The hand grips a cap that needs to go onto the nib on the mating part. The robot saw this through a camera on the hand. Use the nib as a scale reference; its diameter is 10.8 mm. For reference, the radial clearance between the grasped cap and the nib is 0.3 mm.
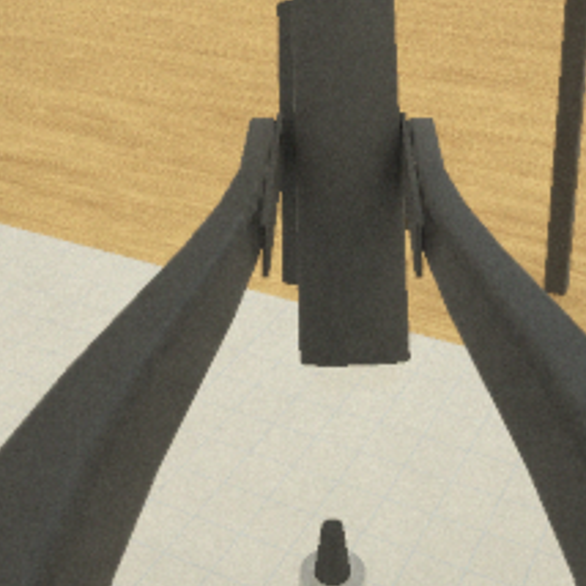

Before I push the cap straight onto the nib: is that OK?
No. Tilt the cap's top 31° toward the camera, pivoting on its leading end. Shift the cap 3.1 mm left and 1.6 mm away from the camera. Then push it straight on.
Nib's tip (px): (332, 526)
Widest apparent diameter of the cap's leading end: 110 px
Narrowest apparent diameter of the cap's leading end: 7 px
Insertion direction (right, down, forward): [0.00, 0.94, 0.33]
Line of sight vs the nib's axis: 47°
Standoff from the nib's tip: 28.8 mm
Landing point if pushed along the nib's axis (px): (353, 535)
